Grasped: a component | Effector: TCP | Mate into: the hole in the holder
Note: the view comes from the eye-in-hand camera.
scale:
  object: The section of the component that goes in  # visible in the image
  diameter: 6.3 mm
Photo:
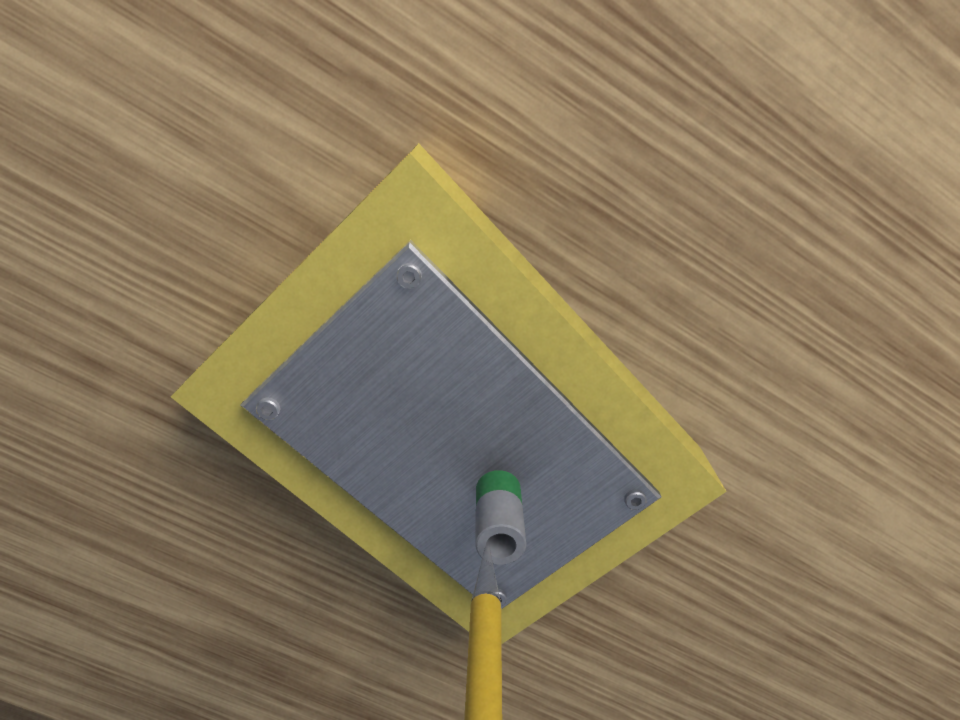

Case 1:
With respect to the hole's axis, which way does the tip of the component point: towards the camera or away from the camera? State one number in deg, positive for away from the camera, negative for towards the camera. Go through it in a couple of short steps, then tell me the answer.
Tip at [487, 548]
30 mm back along its center line: [485, 639]
If it were straight, that would be at [489, 649]
The difference has a component of 9.9 px towards the camera
At about 3.7 px/mm, that's 9.9 / 3.7 = 2.7 mm
Its rear end leans asin(2.7 / 30) = 5° that way, so its tip points away from the camera
Final answer: 5
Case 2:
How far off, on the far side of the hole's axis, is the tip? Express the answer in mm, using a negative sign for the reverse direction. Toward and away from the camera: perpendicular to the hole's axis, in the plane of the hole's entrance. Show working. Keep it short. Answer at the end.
Tip at [487, 548], hole at [501, 545]
Gap along the axis ≈ 1.5 mm
Pushed straight in, it lands at [487, 544]
Its miss has a component of 1.9 px towards the camera
Scale that way ≈ 3.27 px/mm
Offset = 1.9 / 3.27 = 0.6 mm
Final answer: -0.6
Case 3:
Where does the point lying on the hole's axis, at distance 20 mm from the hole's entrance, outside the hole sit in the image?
[504, 607]
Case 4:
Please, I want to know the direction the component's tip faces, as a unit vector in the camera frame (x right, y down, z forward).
[0.02, -0.32, 0.95]
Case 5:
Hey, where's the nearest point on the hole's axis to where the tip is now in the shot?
[501, 549]
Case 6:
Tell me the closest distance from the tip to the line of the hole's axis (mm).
3.4
